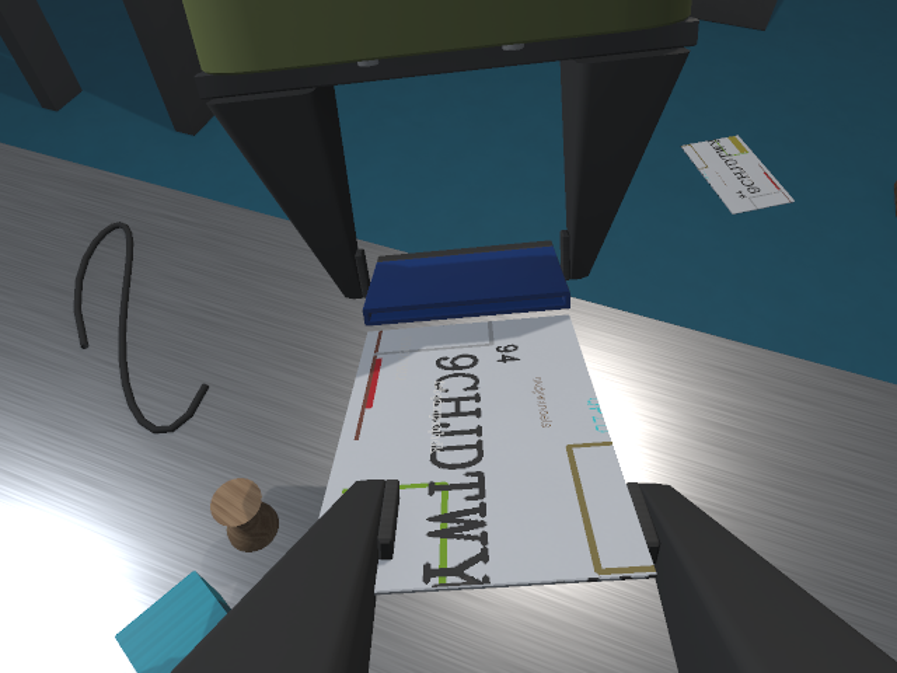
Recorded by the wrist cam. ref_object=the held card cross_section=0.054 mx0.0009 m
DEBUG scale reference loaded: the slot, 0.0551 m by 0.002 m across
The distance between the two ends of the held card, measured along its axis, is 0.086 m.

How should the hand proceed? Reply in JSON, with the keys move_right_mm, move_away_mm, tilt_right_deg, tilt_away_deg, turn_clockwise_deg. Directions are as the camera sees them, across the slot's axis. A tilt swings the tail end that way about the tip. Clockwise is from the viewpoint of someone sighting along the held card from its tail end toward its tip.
{"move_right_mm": -0.4, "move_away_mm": 0.4, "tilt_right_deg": 0, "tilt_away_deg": 0, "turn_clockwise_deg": 0}
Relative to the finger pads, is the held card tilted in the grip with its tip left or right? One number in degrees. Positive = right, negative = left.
0
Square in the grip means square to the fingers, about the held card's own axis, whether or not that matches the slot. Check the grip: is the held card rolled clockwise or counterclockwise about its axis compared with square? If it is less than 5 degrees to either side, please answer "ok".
counterclockwise
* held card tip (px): [467, 324]
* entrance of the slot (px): [465, 309]
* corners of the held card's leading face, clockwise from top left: [372, 330], [563, 314], [563, 317], [373, 333]
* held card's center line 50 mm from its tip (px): [470, 439]
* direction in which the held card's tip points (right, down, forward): [0.01, -0.48, 0.88]
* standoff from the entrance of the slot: 10.1 mm
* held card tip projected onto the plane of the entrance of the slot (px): [467, 307]
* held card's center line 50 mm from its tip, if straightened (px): [470, 439]
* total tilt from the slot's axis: 0 degrees
